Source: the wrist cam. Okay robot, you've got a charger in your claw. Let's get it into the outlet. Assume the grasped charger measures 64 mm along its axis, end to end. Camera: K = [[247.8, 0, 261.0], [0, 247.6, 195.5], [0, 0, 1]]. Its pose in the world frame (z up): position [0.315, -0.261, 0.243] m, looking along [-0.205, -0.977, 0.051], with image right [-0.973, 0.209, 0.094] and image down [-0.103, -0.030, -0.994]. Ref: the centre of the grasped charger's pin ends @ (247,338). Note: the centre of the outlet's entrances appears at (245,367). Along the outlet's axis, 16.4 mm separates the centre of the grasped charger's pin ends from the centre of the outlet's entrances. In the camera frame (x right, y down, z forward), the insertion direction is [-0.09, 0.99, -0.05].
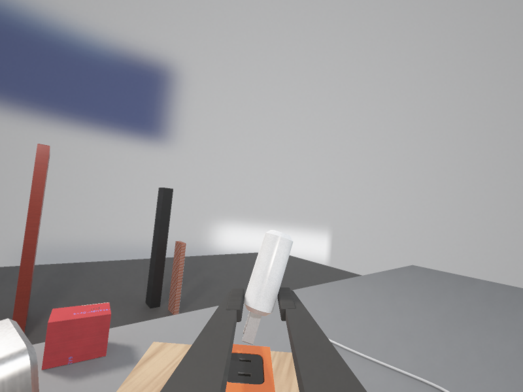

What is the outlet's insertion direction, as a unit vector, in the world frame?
[0.00, 0.00, -1.00]

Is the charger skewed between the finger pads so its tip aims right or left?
left

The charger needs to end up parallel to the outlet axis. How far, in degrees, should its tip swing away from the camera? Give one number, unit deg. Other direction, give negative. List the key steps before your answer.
If it were straight, the charger would be seen about 63° from end-on
It's seen about 73° from end-on
Its upper end leans 73 - 63 = 10° farther from the camera, so its tip points closer to the camera
Final answer: 10

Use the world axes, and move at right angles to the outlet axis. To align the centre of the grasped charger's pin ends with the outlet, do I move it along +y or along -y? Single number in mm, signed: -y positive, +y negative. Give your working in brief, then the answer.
Move right ≈ 0.1 mm, along [-0.98, 0.20, 0.00]
Move farther from the camera ≈ 0.7 mm, along [-0.20, -0.98, 0.00]
y: 0.1 × 0.2 + 0.7 × -0.98 = -0.7 mm
Final answer: 0.7

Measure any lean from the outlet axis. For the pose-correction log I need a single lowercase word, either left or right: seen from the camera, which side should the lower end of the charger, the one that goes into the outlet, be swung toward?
right

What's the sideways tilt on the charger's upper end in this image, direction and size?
Right, 13°

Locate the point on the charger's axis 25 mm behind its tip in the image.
(260,295)

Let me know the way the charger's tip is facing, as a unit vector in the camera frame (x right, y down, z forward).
[-0.31, 0.93, -0.21]

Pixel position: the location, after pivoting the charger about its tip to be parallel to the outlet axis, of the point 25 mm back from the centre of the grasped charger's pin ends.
(251,294)

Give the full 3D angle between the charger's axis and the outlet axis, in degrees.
16
